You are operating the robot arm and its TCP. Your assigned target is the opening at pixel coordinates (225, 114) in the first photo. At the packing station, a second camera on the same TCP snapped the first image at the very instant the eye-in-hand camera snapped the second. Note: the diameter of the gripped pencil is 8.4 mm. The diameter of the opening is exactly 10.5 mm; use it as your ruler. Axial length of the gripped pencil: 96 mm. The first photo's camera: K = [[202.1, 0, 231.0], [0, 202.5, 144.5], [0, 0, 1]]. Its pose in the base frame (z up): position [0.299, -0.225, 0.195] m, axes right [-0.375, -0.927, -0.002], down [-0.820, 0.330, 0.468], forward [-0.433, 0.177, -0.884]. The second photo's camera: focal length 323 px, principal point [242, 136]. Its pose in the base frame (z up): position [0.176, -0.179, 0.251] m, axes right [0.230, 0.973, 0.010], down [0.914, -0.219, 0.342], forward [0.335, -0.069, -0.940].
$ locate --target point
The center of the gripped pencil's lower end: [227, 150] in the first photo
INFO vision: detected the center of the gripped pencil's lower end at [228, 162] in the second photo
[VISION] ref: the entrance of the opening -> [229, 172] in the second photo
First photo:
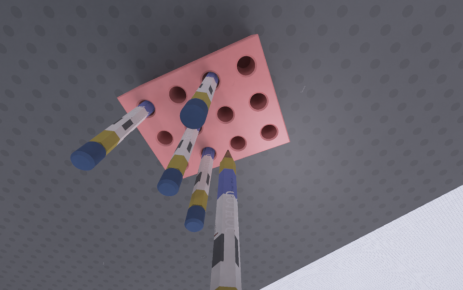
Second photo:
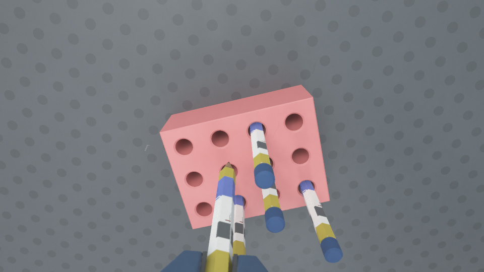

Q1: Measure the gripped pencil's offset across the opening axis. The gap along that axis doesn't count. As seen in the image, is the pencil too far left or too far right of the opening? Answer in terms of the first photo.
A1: Too far right
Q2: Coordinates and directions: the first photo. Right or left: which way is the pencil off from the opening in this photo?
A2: It's off to the right.
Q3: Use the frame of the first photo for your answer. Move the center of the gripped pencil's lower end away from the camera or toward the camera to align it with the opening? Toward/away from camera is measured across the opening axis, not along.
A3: Toward
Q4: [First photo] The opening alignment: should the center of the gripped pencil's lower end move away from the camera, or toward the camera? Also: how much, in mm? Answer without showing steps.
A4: Toward, 15 mm
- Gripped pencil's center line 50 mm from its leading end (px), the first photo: [227, 216]
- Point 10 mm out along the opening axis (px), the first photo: [224, 120]
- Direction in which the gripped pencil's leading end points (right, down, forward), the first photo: [-0.01, -0.47, 0.88]
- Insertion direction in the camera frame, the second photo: [-0.01, -0.34, 0.94]
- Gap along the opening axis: 19 mm
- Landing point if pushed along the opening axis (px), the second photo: [229, 149]
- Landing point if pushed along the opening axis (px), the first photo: [228, 136]
